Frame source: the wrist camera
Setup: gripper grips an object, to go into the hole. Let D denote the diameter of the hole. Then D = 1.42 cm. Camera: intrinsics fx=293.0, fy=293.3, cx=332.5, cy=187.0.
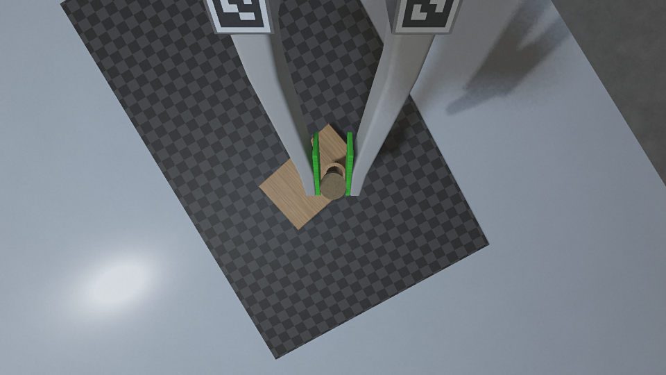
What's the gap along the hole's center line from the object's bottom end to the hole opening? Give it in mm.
Unclear when looking along the axis: roughly 38 to 64 mm. A side view would help.
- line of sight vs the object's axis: 6°
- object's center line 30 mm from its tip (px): (332, 184)
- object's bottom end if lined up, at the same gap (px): (334, 177)

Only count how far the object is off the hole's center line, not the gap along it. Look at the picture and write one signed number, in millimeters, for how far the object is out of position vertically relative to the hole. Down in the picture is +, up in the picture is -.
+1.6 mm

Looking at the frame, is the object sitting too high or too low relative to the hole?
Too low
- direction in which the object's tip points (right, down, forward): [0.00, -0.13, 0.99]
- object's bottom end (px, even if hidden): (332, 179)
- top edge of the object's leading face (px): (332, 171)

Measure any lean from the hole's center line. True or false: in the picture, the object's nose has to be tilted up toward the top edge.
False
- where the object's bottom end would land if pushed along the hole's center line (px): (333, 176)
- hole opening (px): (334, 174)
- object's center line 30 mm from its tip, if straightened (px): (332, 182)
